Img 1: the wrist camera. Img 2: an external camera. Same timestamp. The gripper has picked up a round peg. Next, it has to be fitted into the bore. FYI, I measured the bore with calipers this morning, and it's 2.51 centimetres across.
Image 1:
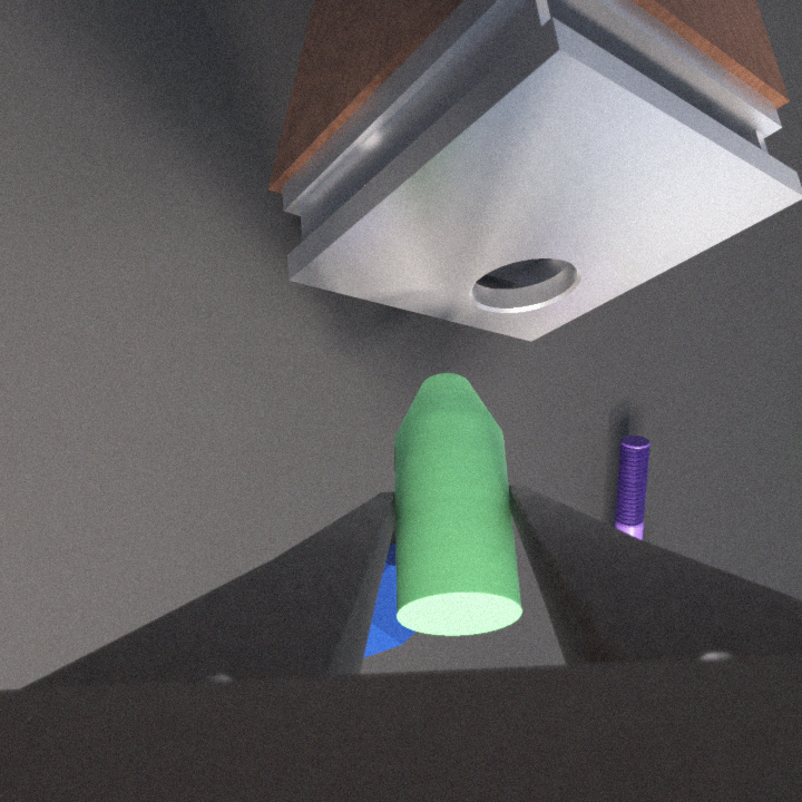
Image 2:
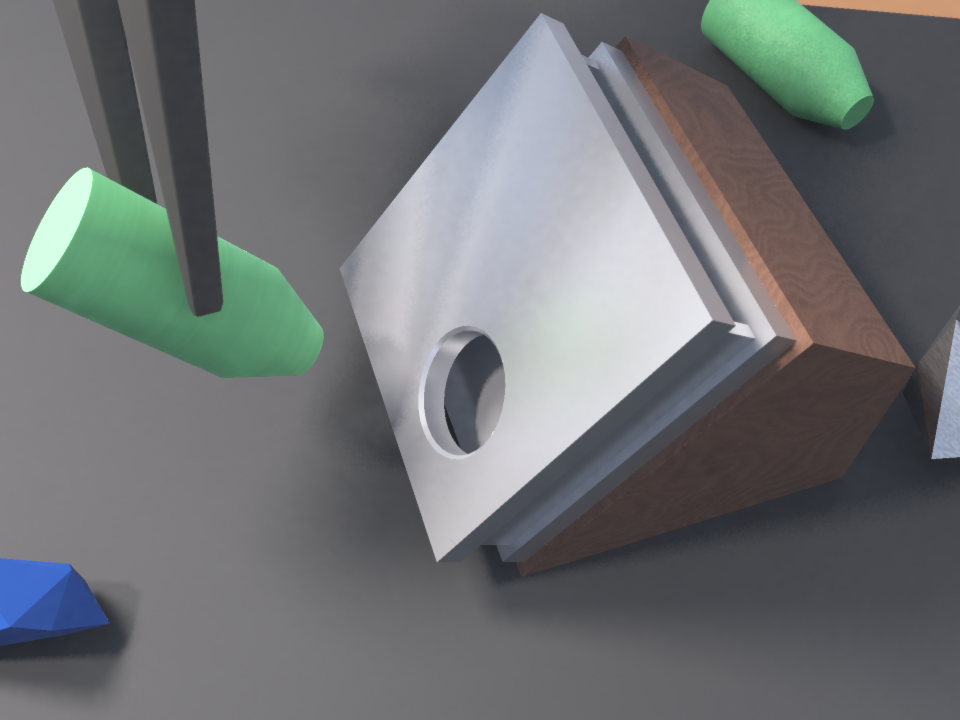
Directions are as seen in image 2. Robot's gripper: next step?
Swing the round peg's rear end 15° down in the image and 3° closer to the camera, pivoting on its tip. Move the round peg 4.0 mm down in the image and 21.8 mm closer to the camera. Then guide it straight in.
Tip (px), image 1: [445, 387]
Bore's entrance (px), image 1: [524, 287]
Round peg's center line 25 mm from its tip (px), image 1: [451, 485]
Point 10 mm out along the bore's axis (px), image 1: [531, 325]
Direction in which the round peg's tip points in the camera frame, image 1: [-0.02, -0.83, 0.56]
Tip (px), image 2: [306, 349]
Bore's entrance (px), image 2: [459, 392]
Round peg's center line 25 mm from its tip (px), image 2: [198, 297]
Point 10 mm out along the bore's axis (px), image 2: [420, 386]
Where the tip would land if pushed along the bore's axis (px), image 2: [398, 363]
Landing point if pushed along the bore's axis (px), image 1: [432, 297]
